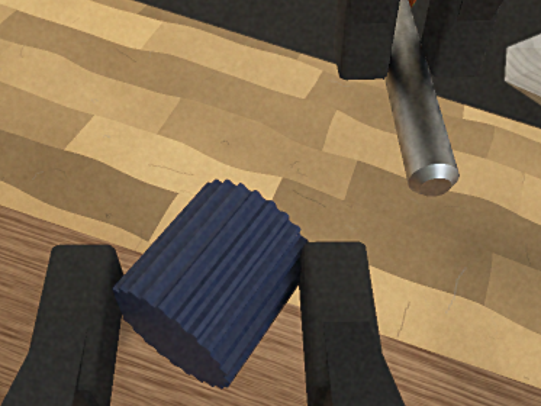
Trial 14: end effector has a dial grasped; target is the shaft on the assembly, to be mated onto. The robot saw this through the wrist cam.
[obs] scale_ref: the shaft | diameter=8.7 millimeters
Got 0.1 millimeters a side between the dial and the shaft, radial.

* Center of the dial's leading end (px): (255, 228)
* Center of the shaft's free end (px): (435, 187)
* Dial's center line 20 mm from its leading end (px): (181, 322)
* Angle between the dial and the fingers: 35 degrees
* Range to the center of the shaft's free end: 10.8 cm
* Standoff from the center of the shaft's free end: 7 mm
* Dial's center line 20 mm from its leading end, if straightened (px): (257, 343)
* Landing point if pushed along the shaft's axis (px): (254, 197)

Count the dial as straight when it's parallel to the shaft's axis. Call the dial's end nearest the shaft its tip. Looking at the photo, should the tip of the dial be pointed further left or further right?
It should be pointed further left.

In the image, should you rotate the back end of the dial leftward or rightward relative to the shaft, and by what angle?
Rightward, 34°

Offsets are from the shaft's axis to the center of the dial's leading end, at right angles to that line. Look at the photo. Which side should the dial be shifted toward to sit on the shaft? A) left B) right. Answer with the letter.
B

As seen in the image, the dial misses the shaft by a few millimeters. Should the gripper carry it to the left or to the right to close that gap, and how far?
To the right, 31 mm
